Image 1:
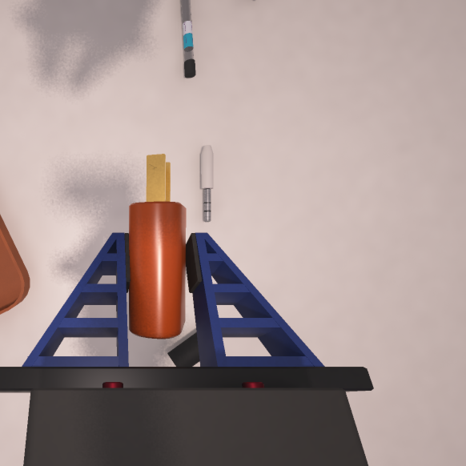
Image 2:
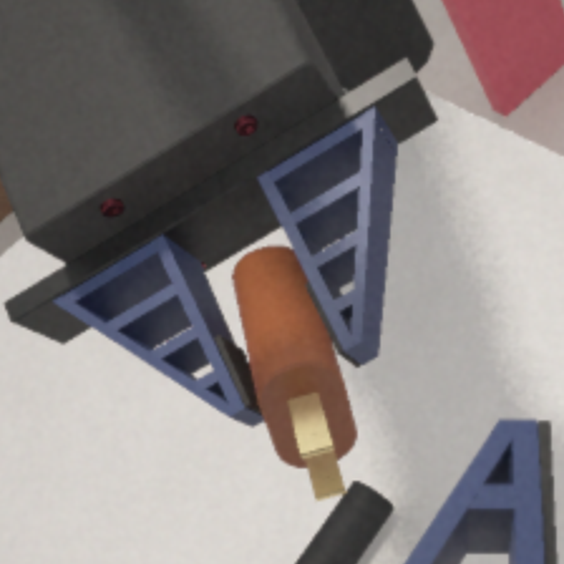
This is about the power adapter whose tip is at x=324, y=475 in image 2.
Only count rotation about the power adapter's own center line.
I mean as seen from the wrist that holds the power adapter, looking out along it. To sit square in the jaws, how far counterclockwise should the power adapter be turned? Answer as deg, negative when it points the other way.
-19

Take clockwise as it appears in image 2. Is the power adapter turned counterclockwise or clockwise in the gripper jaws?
clockwise
